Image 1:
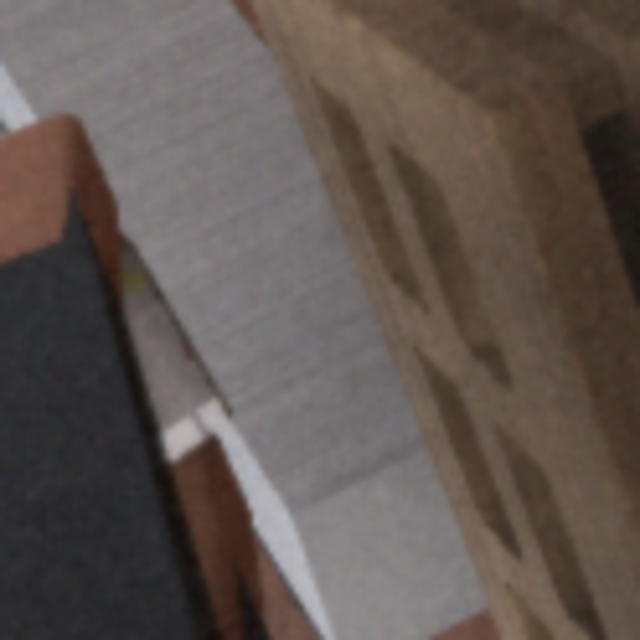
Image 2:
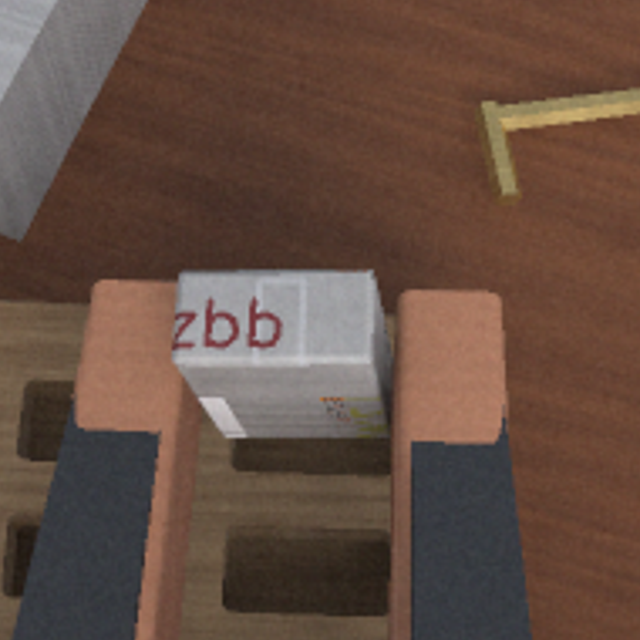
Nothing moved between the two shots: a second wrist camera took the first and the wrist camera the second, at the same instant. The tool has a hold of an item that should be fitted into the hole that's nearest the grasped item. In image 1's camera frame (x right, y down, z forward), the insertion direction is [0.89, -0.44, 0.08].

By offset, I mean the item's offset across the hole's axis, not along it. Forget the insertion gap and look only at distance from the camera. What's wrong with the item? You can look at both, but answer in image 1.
Too close to the camera.
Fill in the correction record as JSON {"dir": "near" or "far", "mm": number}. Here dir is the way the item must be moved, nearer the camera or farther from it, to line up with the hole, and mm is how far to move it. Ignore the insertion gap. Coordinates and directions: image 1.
{"dir": "far", "mm": 1.9}
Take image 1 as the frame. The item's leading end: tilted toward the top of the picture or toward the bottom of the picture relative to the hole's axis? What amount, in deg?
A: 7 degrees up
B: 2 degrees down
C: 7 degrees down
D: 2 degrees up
A
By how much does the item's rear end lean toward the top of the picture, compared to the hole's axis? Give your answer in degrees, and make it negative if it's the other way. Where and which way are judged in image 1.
-7
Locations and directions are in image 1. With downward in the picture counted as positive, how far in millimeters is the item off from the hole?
+1.0 mm
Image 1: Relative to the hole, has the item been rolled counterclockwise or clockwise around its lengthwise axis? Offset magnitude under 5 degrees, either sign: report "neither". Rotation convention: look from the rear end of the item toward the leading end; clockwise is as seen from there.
neither
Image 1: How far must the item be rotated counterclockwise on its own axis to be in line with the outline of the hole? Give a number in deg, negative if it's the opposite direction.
0
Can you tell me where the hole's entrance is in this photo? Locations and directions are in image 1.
[369, 196]
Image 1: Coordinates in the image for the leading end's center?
[168, 312]
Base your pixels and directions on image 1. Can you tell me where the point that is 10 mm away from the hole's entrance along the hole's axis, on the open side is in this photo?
[237, 261]
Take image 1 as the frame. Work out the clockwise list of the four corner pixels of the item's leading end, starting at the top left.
[103, 213], [134, 244], [232, 411], [199, 376]
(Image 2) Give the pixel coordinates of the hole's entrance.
[313, 432]
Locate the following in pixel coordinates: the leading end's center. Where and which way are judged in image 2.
[308, 398]
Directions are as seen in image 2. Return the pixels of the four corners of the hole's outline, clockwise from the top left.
[234, 388], [395, 393], [394, 476], [229, 471]
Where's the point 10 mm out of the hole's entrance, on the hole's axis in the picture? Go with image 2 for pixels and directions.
[311, 398]
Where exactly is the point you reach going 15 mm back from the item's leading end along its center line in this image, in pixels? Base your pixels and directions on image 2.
[284, 342]
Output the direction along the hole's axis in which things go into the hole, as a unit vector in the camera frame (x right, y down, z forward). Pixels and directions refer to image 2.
[-0.03, 0.51, 0.86]
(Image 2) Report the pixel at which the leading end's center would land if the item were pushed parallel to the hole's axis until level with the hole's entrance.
[312, 453]
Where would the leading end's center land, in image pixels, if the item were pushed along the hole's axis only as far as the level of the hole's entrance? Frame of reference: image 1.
[381, 206]
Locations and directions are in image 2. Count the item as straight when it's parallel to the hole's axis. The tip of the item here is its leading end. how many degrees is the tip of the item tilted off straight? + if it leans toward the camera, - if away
-2°
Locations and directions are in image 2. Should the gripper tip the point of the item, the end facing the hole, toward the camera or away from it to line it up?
Toward the camera
